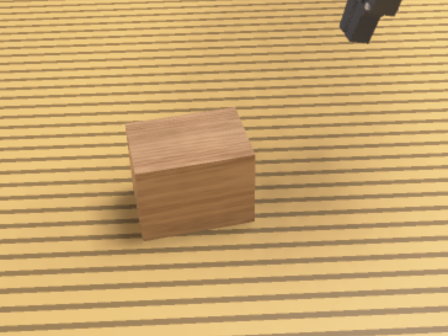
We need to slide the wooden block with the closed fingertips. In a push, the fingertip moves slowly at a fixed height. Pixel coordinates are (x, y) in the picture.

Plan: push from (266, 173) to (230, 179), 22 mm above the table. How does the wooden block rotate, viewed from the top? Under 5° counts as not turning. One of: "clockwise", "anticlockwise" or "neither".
neither
